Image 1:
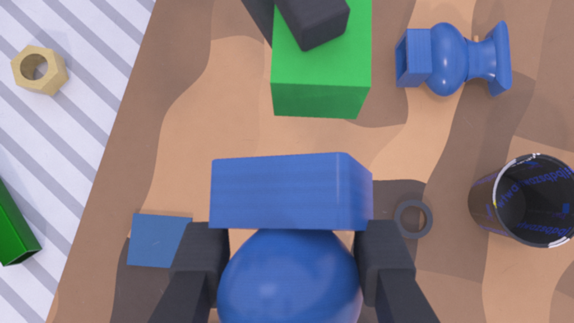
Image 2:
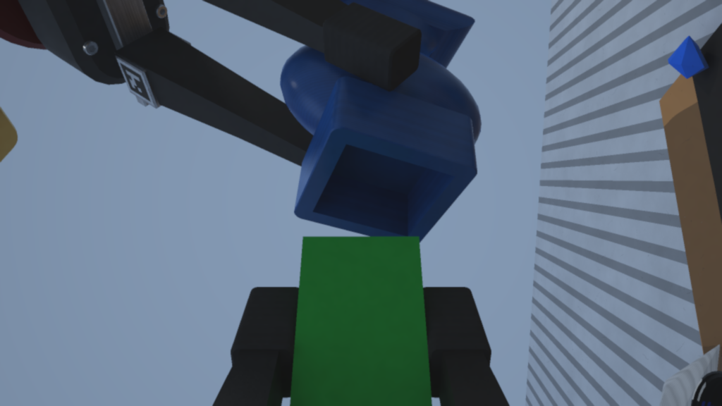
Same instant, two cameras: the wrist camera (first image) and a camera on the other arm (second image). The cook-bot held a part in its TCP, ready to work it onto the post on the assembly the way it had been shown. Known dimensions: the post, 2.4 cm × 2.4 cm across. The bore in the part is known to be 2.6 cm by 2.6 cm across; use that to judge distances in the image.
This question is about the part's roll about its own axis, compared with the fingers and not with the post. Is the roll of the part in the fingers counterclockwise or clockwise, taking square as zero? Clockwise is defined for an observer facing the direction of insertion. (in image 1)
Counterclockwise

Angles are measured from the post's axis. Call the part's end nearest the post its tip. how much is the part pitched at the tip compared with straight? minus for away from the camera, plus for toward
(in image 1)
+3.1°

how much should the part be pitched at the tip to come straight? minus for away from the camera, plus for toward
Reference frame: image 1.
-3.1°

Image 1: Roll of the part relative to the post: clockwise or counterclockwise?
Counterclockwise

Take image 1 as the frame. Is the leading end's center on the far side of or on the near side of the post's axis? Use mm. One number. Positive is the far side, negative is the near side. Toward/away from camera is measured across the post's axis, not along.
4.4

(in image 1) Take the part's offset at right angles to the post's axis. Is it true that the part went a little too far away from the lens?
Yes

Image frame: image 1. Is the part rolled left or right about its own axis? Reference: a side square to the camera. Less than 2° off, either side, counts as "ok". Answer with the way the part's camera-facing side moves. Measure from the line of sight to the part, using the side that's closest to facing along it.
Left
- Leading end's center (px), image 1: [297, 166]
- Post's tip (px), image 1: [317, 102]
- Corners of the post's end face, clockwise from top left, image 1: [269, 82], [371, 86], [356, 119], [274, 115]
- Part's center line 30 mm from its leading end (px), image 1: [296, 283]
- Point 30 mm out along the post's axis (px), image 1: [313, 216]
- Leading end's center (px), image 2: [380, 195]
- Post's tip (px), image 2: [361, 265]
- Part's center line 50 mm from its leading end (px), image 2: [385, 64]
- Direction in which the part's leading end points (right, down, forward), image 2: [-0.05, 0.78, -0.62]
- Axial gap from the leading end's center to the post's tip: 16.6 mm
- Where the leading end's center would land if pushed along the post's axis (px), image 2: [381, 255]
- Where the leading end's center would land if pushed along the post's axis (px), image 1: [300, 108]

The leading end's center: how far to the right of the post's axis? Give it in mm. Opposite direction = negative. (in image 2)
4.6

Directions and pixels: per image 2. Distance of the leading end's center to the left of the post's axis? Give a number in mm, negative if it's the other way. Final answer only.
-4.6
